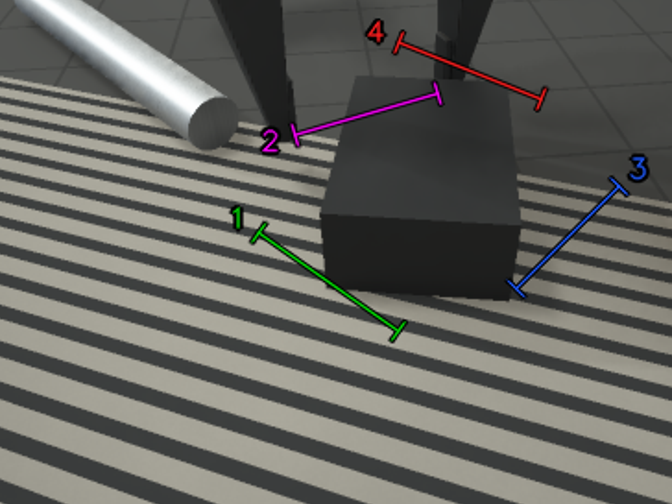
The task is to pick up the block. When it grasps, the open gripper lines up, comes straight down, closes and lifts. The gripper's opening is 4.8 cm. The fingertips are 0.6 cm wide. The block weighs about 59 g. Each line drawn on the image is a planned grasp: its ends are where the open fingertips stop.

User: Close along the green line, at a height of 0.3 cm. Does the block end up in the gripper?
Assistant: No
